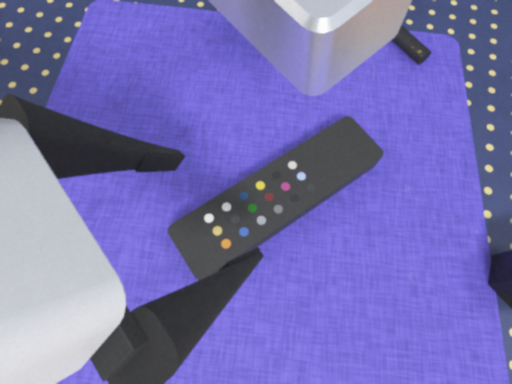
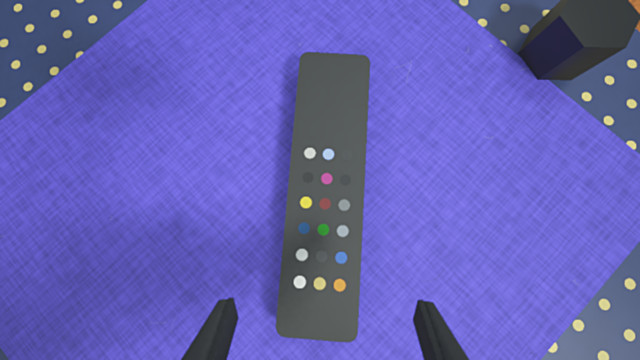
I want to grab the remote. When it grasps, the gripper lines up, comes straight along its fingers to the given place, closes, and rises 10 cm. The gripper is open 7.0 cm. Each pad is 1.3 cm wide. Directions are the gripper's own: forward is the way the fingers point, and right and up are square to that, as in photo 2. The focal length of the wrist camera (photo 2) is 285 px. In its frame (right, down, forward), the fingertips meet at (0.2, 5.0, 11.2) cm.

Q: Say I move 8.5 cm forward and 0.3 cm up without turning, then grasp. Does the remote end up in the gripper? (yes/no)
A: yes

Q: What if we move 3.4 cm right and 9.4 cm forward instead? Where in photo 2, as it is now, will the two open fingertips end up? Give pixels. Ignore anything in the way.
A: (324, 183) and (428, 184)

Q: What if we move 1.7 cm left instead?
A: (194, 306) and (370, 308)

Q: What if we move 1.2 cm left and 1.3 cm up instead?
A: (199, 284) and (387, 286)

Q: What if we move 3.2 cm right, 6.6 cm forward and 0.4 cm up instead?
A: (320, 202) and (440, 203)

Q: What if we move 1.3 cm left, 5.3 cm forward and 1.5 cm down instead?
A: (242, 243) and (362, 243)

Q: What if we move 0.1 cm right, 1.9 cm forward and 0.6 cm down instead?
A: (250, 279) and (403, 281)
